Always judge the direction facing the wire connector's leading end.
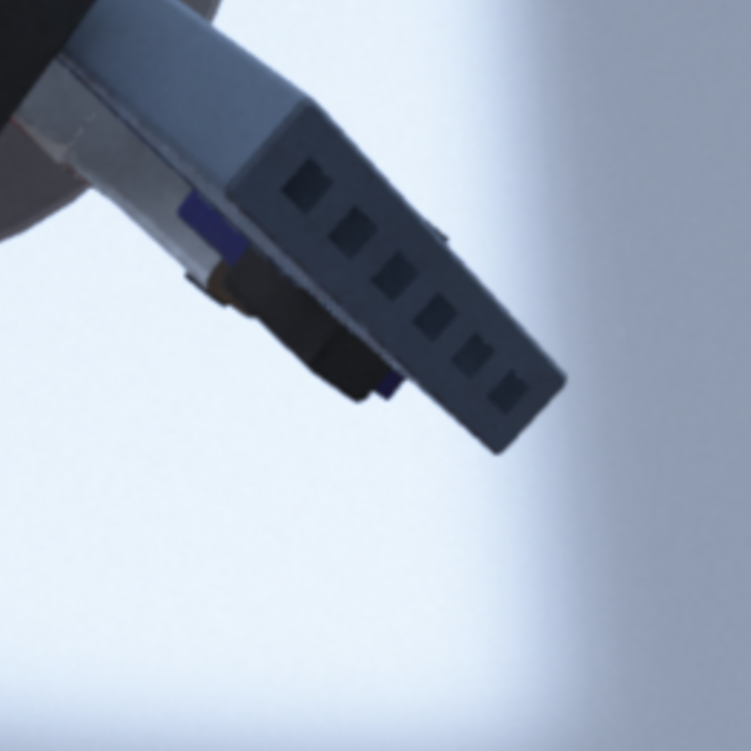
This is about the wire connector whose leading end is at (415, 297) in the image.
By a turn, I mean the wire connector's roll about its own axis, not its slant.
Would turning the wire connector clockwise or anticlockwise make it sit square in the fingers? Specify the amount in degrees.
Anticlockwise, 5°
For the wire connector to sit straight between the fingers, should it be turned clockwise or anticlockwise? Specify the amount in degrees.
Anticlockwise, 5°
